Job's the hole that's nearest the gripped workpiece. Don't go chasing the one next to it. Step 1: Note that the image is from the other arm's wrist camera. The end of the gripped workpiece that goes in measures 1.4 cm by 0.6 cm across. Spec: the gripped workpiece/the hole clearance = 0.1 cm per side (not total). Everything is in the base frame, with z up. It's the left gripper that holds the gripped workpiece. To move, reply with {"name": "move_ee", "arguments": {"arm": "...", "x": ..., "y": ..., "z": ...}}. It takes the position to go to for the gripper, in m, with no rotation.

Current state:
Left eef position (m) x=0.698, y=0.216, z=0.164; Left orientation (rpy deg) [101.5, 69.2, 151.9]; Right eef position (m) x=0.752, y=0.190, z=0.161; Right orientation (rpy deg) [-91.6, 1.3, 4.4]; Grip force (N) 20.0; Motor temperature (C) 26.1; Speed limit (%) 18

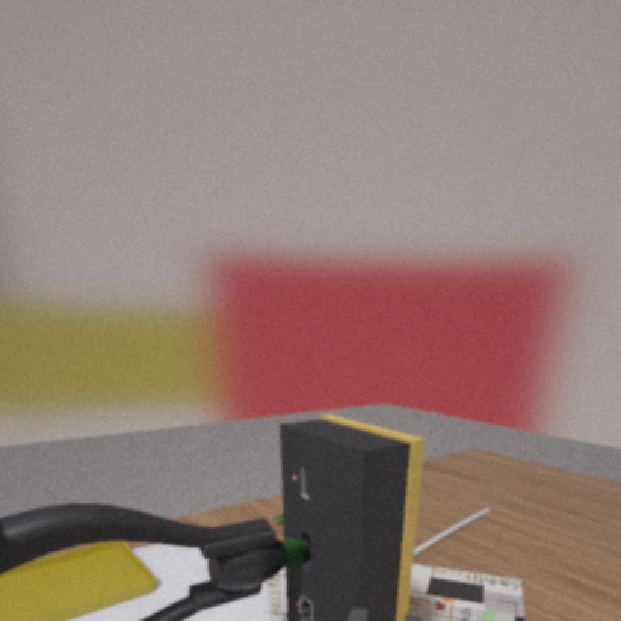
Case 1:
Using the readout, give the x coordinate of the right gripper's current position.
0.752 m

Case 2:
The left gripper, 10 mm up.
{"name": "move_ee", "arguments": {"arm": "left", "x": 0.698, "y": 0.216, "z": 0.174}}
